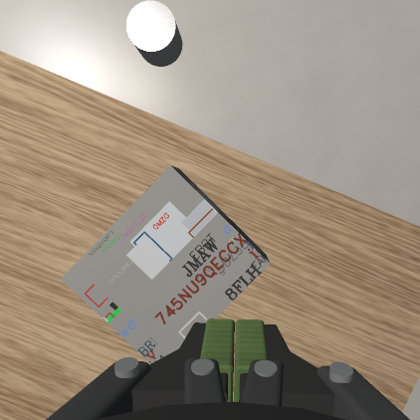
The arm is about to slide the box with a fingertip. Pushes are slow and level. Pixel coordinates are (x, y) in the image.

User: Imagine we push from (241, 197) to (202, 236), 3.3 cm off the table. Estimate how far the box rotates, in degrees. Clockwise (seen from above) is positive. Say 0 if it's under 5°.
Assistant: 0
